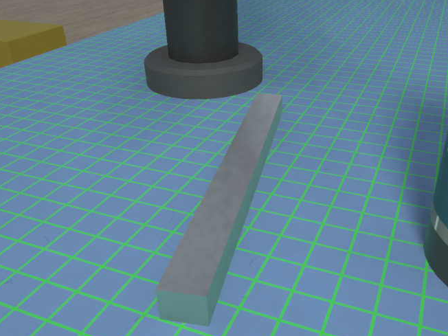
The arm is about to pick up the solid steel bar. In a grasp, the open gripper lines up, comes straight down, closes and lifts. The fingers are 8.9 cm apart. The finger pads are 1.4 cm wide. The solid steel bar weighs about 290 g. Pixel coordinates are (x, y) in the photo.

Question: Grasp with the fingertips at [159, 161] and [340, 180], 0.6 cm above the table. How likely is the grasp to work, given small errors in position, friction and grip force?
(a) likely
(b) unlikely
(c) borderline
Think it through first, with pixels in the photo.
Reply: Way in: clear.
The fingers overlap it by 0.7 cm from their tips.
Width at the pads: 1.6 cm
Once gripped, the pads press on it head-on.
Weight: about 290 g
Center of mass: [241, 170], 0.2 cm horizontally from the middle of where it's gripped
The pads can hold that.
Answer: a
